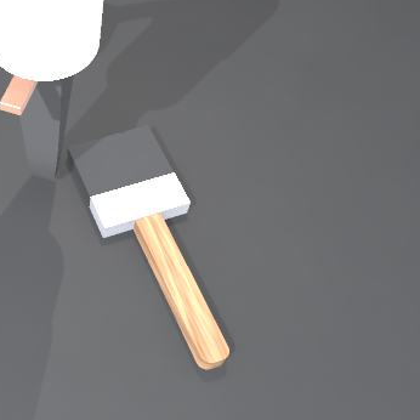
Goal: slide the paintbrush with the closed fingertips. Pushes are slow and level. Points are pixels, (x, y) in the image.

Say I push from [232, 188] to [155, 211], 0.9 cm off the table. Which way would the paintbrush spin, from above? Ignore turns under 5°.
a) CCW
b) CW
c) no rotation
c

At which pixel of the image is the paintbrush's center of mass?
[143, 214]
